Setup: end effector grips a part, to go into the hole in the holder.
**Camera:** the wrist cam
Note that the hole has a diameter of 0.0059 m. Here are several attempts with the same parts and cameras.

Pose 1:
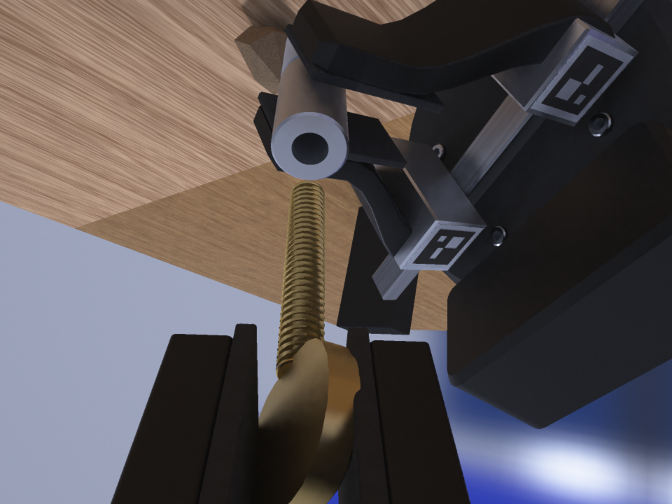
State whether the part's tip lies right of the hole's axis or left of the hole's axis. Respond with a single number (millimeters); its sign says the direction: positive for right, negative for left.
-0.1

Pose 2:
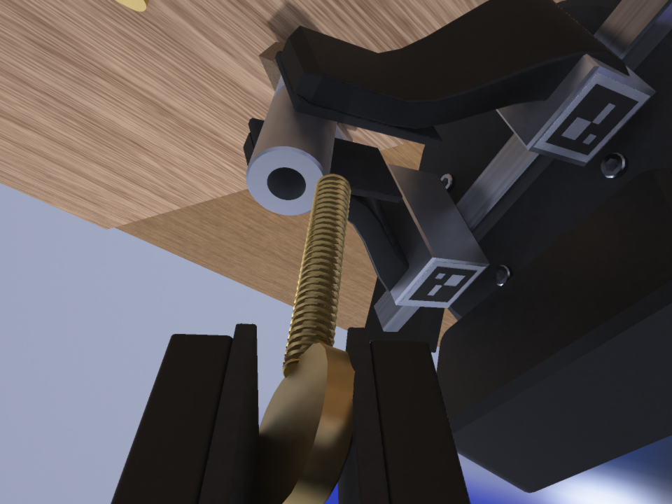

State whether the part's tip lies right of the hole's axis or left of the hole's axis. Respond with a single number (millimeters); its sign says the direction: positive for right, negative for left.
+6.8

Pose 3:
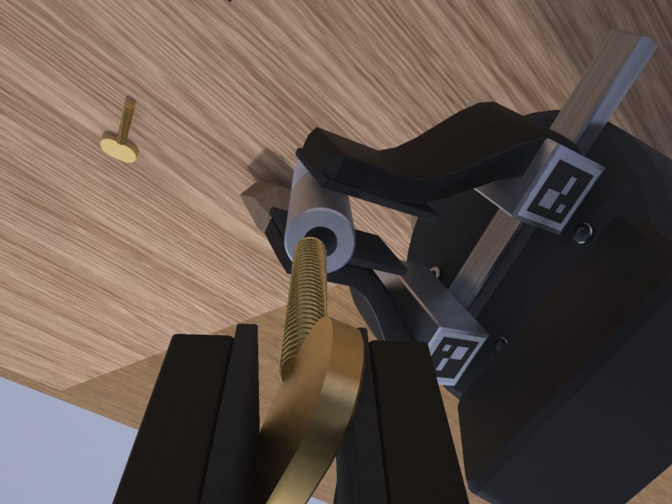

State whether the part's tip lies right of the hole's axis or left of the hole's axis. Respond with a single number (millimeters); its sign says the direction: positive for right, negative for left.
-1.6
